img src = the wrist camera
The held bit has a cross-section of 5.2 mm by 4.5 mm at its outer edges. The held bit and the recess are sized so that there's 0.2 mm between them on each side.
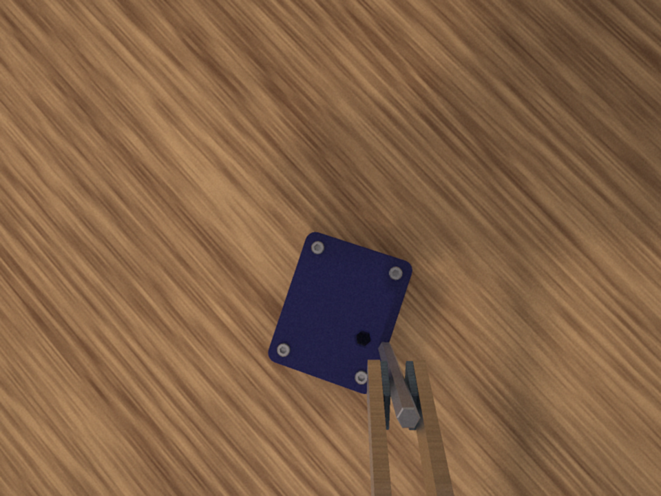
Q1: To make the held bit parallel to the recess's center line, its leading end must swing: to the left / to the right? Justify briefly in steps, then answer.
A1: Leading end at x=385, y=348
50 mm back along its center line: x=397, y=386
If it were straight, that would be at x=382, y=366
The difference has a component of 15.8 px to the right
At about 3.8 px/mm, that's 15.8 / 3.8 = 4.2 mm
Its back end leans asin(4.2 / 50) = 5° that way, so its leading end points to the left
Answer: right
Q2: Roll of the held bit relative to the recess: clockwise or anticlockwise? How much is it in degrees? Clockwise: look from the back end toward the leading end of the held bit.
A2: 18° anticlockwise
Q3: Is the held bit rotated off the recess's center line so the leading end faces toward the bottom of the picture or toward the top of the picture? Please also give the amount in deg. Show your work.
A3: Leading end at x=385, y=348
50 mm back along its center line: x=397, y=386
If it were straight, that would be at x=382, y=366
The difference has a component of 20.4 px toward the bottom of the picture
At about 3.84 px/mm, that's 20.4 / 3.84 = 5.3 mm
Its back end leans asin(5.3 / 50) = 6° that way, so its leading end points toward the top of the picture
Answer: 6° up
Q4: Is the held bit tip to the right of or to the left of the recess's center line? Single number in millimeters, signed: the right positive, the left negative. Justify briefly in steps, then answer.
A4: Leading end at x=385, y=348, recess at x=363, y=338
Gap along the axis ≈ 1.6 mm
Pushed straight in, it lands at x=385, y=348
Its miss has a component of 22.1 px to the right
Scale that way ≈ 2.81 px/mm
Offset = 22.1 / 2.81 = 7.9 mm
Answer: +7.9
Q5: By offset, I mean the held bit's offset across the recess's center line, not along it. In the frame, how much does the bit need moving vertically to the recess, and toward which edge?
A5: 3.3 mm, toward the top edge
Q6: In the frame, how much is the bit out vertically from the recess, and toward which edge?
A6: 3.3 mm, toward the bottom edge
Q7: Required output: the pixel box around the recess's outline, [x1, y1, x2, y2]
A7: [355, 330, 370, 346]
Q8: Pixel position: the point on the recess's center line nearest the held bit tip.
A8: x=363, y=338
